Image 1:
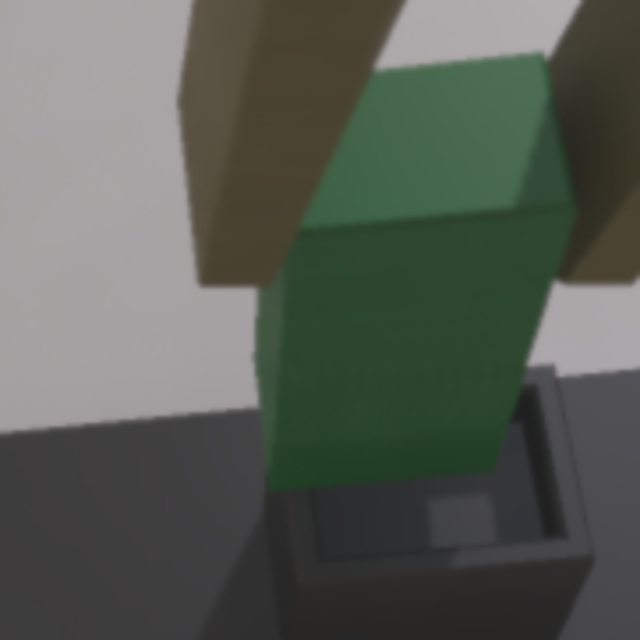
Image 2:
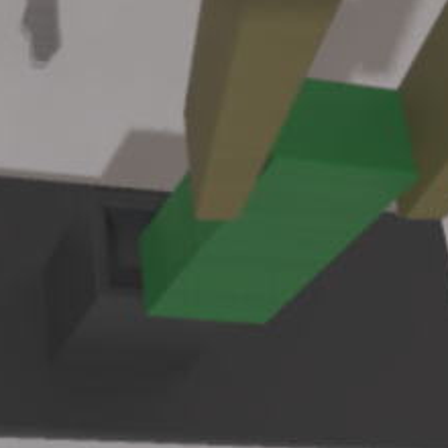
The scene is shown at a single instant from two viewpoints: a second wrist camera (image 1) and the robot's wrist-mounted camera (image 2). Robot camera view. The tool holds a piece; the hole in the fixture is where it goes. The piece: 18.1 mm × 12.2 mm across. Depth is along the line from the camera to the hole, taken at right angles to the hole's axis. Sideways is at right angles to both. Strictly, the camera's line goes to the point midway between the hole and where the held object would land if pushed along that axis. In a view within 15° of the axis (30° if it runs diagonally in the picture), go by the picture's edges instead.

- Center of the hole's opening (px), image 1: x=429, y=471
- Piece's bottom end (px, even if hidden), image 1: x=370, y=417
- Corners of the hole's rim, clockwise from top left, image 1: x=303, y=412, x=531, y=389, x=560, y=534, x=324, y=555
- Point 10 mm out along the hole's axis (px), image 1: x=442, y=420
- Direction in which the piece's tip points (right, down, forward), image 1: [0.14, 0.42, 0.90]
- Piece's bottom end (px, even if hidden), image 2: x=200, y=282
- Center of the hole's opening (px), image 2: x=170, y=248
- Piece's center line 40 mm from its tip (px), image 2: x=332, y=131
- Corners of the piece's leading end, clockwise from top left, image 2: x=141, y=243, x=250, y=253, x=259, y=322, x=147, y=313
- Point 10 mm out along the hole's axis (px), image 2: x=195, y=215
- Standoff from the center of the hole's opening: 0.2 mm
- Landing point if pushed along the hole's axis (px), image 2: x=199, y=283
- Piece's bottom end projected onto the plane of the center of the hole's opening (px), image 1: x=370, y=417

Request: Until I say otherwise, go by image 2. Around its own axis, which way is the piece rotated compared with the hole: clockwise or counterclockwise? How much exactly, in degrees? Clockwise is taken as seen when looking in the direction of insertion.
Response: Clockwise, 1°

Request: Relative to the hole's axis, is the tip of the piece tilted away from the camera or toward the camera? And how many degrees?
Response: 0°

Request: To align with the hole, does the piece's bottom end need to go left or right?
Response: Left

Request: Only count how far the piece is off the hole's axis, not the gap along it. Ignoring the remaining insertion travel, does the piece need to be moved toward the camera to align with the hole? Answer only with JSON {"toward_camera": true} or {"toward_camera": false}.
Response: {"toward_camera": false}

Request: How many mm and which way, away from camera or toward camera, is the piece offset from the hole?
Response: 1.5 mm toward the camera.
